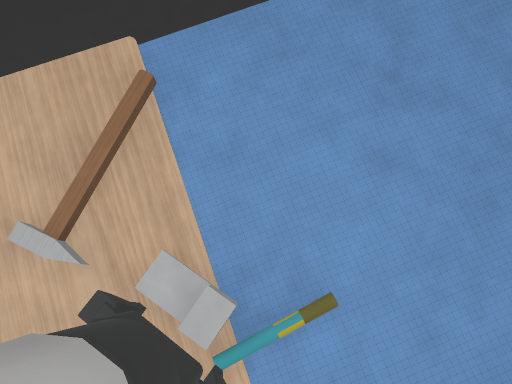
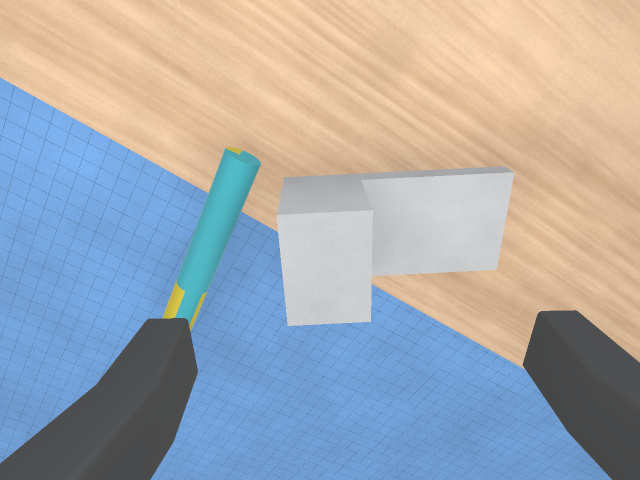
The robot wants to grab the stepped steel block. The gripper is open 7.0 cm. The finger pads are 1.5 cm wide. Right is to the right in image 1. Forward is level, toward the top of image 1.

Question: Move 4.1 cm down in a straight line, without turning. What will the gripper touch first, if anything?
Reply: Nothing
